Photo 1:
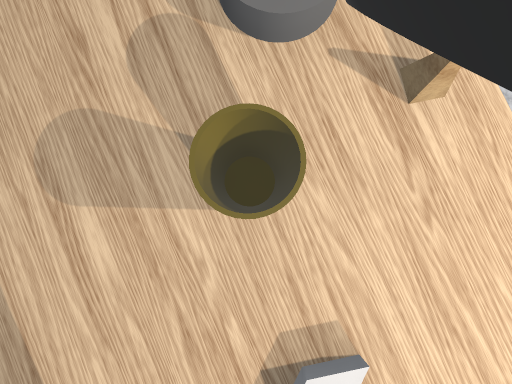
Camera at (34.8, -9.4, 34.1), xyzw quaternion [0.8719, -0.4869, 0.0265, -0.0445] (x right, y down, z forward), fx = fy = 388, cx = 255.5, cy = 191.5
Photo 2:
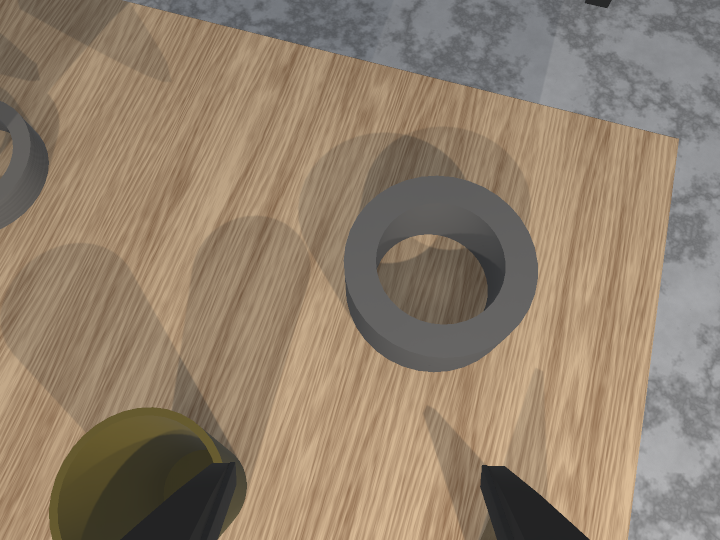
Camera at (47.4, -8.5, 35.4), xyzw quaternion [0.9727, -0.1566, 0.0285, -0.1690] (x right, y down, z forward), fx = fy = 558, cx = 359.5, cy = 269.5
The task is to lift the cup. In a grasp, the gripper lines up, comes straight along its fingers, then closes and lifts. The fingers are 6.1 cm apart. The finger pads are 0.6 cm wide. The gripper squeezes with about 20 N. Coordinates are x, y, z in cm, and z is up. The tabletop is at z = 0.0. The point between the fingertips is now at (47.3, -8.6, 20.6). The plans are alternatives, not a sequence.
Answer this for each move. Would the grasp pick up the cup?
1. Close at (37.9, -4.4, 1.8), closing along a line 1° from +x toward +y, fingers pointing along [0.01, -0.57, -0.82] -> No
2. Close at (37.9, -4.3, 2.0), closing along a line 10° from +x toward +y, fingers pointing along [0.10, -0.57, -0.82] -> No
